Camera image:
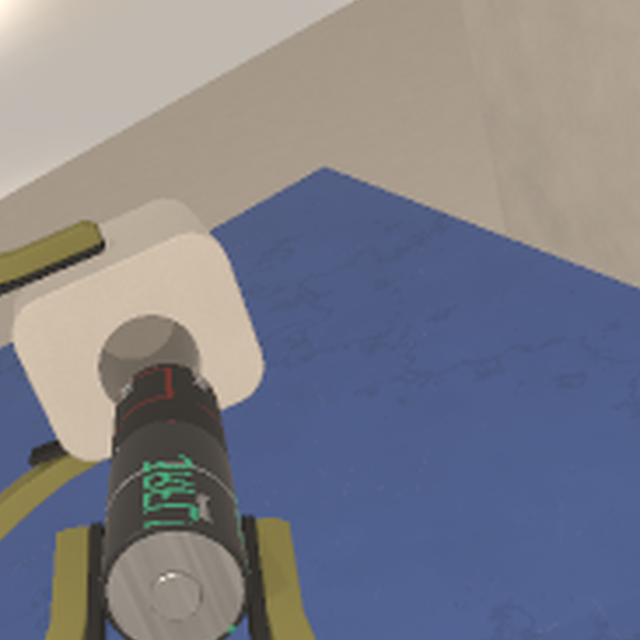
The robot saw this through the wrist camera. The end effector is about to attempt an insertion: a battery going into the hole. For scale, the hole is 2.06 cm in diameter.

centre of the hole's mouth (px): (149, 367)
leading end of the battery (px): (167, 414)
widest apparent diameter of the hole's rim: 104 px
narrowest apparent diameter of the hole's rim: 100 px
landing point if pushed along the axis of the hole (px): (150, 366)
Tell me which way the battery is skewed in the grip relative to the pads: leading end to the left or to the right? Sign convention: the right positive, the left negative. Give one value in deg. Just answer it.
0
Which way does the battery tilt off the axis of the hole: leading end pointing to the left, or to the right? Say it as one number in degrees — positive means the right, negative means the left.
5
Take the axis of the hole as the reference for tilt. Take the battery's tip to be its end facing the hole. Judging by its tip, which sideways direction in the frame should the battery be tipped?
Left
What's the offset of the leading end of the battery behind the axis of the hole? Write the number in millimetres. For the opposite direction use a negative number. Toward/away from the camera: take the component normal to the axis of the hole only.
-0.2
